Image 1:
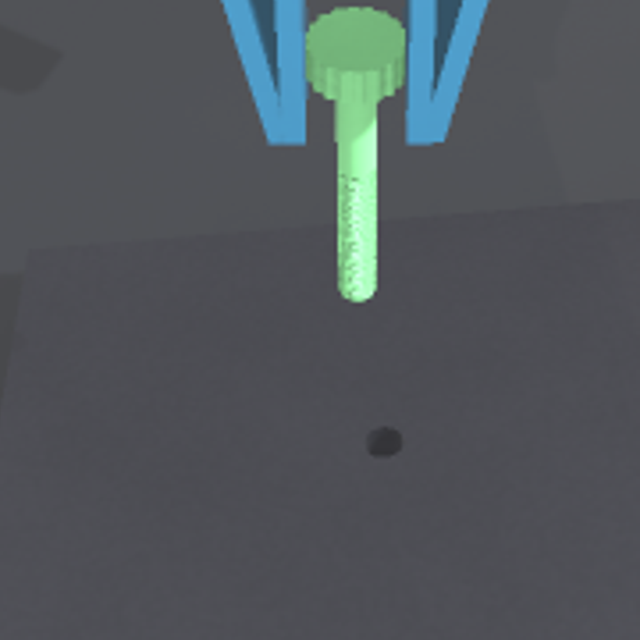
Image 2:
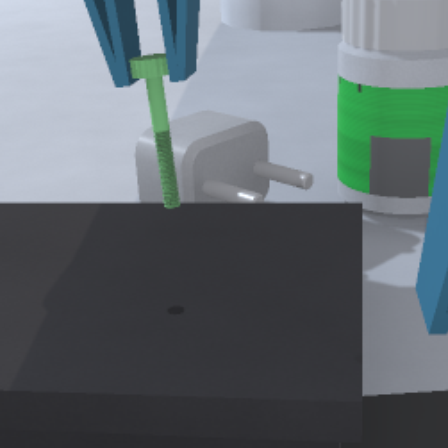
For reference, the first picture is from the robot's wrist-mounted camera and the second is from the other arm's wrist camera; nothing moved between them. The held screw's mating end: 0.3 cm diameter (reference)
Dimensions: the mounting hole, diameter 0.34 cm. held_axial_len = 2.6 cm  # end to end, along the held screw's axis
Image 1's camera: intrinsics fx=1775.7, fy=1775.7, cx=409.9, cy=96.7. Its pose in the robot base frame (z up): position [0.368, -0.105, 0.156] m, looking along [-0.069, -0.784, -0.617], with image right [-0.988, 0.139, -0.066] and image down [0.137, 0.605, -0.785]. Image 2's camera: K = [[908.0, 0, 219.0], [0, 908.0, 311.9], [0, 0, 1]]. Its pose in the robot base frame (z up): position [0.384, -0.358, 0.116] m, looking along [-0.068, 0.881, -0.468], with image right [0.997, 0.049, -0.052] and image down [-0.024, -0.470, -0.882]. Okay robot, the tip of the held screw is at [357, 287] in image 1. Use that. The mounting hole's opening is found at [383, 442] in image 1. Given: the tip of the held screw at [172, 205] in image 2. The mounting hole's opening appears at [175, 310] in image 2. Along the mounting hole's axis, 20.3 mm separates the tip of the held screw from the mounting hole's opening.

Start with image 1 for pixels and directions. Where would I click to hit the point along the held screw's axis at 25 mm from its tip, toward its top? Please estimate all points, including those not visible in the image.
[356, 48]
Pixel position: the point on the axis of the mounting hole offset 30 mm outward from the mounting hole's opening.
[354, 181]
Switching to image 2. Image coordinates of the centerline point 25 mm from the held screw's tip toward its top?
[151, 62]
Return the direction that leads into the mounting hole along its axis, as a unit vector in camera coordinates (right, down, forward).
[0.05, 0.88, 0.47]
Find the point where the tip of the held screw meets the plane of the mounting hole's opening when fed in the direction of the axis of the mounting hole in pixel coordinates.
[180, 306]
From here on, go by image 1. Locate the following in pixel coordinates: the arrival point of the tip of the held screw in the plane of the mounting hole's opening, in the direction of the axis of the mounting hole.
[377, 456]
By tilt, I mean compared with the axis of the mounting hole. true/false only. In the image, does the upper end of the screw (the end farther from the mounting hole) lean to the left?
false
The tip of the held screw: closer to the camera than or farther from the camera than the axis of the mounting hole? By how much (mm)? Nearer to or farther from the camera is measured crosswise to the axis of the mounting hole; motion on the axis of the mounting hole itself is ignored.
closer, 1 mm
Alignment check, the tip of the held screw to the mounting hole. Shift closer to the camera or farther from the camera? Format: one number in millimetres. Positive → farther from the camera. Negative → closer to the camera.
1
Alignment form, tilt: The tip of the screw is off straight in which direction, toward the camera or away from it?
The tip is off straight by 5° away from the camera.
